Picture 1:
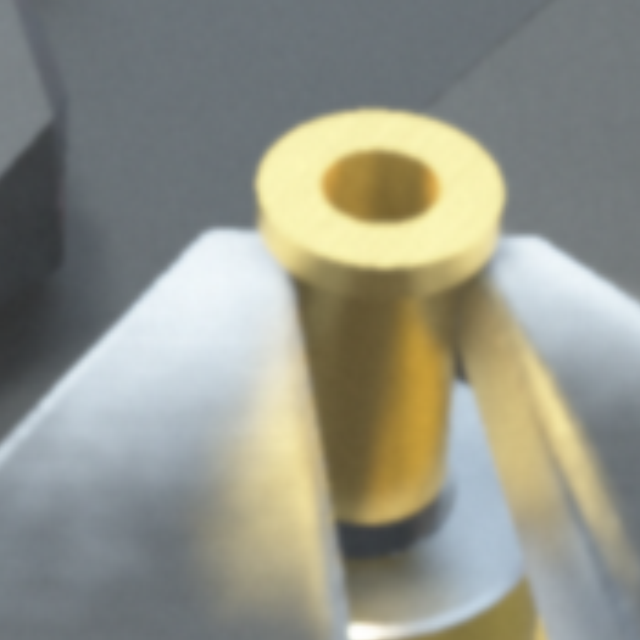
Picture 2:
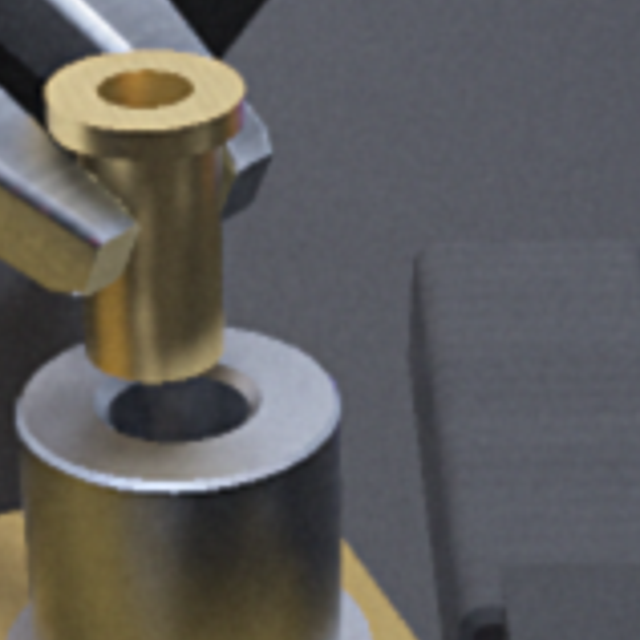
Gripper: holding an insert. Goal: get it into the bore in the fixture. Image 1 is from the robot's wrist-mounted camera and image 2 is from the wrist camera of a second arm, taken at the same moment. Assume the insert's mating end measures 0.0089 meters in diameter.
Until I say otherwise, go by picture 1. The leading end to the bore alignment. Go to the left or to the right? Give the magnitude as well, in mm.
0.3 mm left
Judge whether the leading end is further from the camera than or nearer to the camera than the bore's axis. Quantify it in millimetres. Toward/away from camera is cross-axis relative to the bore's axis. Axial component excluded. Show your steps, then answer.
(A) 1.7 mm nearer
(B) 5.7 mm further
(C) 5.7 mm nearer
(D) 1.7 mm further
Picture 1: leading end at (362, 460), bore at (355, 484)
Picture 2: leading end at (155, 348), bore at (178, 400)
Let g be the gap along the axis, d the offset away from picture 1's camera, and s the offset to the right in picture 1
s ≈ 0.3 mm
In picture 1 it looks 1.2 mm out along the axis: 0.73 g + 0.69 d = 1.2
In picture 2 it looks 3.4 mm out along the axis: 0.87 g - 0.37 d - 0.33 s = 3.4
Solving: g = 3.3 mm, d = -1.7 mm
Final answer: A
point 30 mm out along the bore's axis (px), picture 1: (392, 16)
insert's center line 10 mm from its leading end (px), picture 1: (372, 310)
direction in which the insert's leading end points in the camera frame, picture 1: [-0.07, 0.88, 0.47]
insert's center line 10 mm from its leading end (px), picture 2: (149, 206)
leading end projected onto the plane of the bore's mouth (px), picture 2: (157, 392)
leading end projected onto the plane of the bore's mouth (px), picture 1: (358, 507)
